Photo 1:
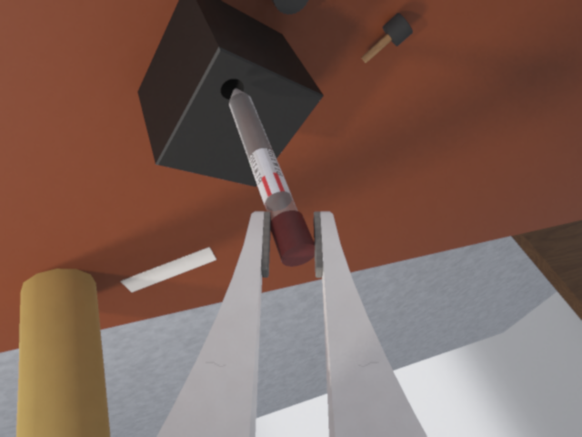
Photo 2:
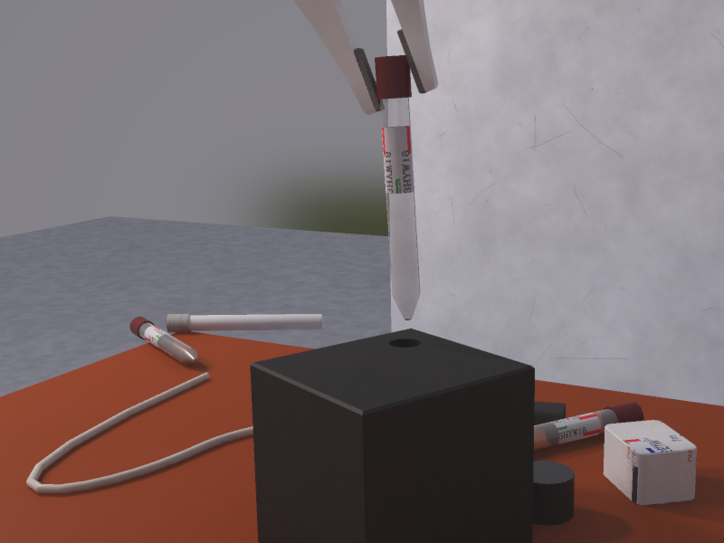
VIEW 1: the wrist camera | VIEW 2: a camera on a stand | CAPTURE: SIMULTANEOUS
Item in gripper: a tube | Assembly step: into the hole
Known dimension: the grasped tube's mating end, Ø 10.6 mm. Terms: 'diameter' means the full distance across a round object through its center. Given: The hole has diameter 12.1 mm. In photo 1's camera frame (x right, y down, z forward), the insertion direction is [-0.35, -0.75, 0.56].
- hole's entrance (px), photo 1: (232, 89)
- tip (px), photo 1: (236, 91)
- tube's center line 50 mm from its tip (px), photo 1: (262, 160)
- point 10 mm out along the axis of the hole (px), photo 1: (237, 101)
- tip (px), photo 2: (407, 319)
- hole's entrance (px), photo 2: (404, 343)
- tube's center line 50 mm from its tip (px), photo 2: (399, 188)
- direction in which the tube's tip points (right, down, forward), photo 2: [0.07, 0.99, 0.16]
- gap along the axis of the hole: 8.1 mm
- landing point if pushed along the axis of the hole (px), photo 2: (408, 340)
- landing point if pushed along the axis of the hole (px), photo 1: (231, 81)
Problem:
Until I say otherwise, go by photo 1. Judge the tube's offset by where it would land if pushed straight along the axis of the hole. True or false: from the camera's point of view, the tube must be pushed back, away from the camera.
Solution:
True
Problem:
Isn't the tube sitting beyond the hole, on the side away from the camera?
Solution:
No
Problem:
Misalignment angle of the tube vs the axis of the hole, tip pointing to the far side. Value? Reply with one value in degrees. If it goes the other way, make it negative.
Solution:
2
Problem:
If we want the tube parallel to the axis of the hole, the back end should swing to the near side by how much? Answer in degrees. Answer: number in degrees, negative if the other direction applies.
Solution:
-2
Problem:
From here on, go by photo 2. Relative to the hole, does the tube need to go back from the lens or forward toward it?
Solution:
Forward toward the lens, 4.2 mm.
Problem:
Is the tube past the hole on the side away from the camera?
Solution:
Yes
